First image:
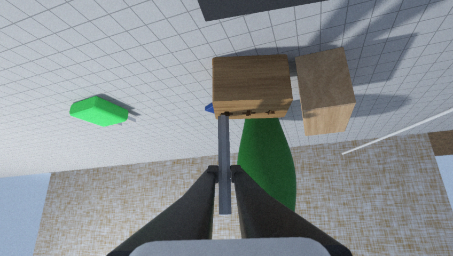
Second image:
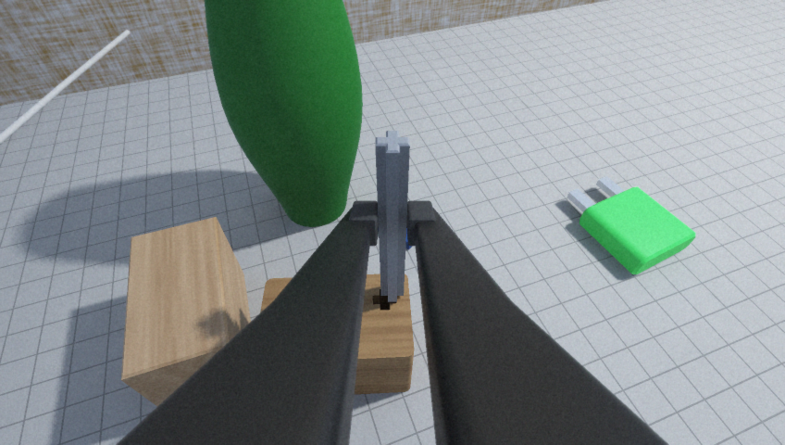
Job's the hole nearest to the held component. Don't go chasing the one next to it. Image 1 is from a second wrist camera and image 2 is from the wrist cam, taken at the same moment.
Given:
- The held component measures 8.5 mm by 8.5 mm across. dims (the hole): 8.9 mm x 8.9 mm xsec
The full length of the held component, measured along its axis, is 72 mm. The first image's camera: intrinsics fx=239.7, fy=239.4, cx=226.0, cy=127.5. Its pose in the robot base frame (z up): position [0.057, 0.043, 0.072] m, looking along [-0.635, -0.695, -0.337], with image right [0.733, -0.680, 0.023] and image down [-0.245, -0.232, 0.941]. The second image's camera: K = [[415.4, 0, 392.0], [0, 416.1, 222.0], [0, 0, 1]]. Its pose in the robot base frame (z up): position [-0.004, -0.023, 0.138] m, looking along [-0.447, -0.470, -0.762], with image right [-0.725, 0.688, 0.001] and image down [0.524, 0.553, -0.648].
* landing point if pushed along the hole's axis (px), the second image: (392, 294)
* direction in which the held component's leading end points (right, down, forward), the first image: [-0.02, -0.94, 0.34]
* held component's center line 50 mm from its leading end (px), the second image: (392, 201)
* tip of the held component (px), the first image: (223, 116)
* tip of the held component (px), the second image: (392, 292)
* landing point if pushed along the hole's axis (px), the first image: (223, 115)

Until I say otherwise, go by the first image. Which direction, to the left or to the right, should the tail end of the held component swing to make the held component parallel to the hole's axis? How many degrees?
0.0°

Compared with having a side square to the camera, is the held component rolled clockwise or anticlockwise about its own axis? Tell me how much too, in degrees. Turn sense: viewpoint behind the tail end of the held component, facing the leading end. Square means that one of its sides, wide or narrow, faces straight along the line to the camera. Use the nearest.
Hard to tell from this view: probably between 32.0° clockwise and 11.0° anticlockwise. I'd look again from closer, or from another side.
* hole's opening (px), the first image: (227, 113)
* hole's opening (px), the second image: (384, 299)

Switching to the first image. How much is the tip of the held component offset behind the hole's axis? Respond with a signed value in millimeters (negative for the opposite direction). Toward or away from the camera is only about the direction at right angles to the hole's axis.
2

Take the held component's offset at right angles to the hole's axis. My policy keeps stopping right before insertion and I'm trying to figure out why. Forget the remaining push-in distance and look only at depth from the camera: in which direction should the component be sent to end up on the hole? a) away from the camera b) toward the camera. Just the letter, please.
b
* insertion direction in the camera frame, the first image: [-0.02, -0.94, 0.34]
